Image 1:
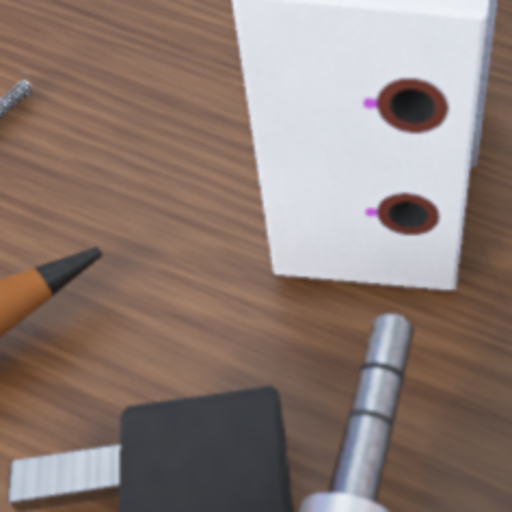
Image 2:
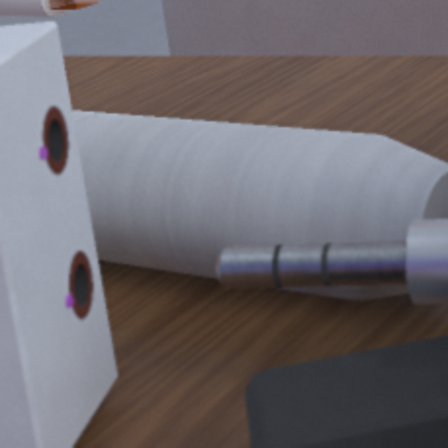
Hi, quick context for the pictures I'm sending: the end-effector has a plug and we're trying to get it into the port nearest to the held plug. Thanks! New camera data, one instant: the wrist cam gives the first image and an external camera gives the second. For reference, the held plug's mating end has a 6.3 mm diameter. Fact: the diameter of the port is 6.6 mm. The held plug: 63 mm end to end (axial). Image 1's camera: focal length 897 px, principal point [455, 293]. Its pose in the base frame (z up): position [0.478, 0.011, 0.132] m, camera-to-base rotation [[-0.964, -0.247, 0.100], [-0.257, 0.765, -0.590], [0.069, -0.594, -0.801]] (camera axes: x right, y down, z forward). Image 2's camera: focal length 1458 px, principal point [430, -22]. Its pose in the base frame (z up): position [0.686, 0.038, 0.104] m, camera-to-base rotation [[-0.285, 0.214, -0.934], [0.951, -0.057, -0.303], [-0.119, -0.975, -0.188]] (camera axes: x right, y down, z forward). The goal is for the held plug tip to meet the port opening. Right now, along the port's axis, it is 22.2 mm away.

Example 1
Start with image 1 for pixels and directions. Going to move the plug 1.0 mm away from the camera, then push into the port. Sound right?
Not yet. Swing the plug's tail end 5 deg right, pivoting on its tip. Then make that move, and guide it straight in.
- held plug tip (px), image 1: [394, 322]
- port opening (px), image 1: [408, 214]
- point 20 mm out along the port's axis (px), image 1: [395, 314]
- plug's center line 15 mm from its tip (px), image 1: [372, 411]
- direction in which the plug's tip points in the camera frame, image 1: [0.16, -0.79, 0.59]
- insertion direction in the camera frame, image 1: [0.06, -0.80, 0.60]
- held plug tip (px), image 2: [221, 267]
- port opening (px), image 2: [81, 285]
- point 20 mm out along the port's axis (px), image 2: [208, 275]
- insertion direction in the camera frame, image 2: [-0.99, 0.10, 0.11]
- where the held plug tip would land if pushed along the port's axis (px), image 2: [80, 278]
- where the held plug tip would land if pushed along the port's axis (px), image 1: [408, 210]
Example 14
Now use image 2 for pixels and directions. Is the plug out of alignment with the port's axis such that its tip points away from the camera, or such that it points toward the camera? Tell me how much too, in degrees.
5 deg away
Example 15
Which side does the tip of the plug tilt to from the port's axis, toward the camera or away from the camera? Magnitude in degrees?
5 deg away
